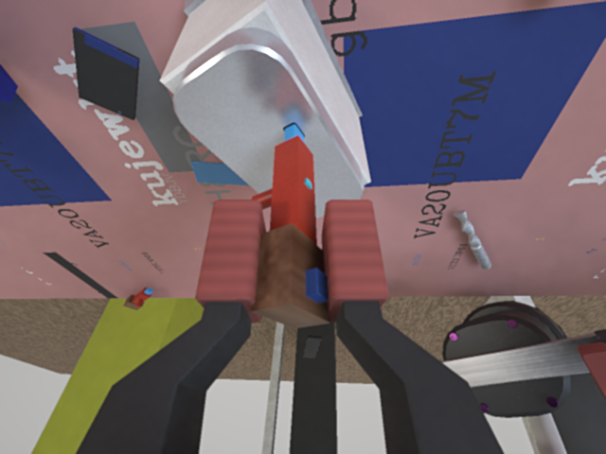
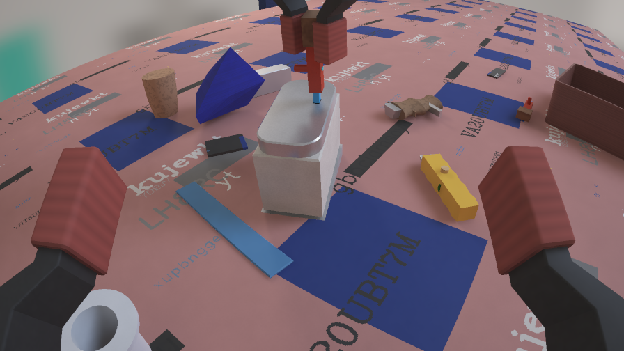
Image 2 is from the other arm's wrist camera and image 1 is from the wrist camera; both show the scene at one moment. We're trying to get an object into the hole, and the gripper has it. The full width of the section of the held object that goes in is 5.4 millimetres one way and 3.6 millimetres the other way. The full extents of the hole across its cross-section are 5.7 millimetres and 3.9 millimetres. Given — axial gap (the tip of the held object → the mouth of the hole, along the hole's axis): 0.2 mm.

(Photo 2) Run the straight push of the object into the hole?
Yes. It's lined up and straight, so guide it straight in.
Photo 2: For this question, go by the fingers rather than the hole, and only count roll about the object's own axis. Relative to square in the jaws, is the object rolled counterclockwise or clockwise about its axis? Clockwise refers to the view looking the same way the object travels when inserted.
Counterclockwise
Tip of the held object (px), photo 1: (294, 132)
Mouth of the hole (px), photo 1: (294, 132)
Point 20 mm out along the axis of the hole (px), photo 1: (293, 186)
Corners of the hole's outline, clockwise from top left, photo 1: (282, 128), (294, 122), (305, 136), (293, 142)
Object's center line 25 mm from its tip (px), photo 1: (293, 203)
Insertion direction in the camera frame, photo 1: [-0.02, -0.84, 0.54]
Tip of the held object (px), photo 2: (317, 100)
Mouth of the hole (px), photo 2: (316, 100)
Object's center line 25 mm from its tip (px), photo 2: (314, 61)
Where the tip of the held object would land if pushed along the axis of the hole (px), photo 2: (317, 100)
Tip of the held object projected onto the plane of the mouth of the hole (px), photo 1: (294, 132)
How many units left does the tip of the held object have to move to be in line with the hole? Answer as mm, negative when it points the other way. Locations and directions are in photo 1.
+0.1
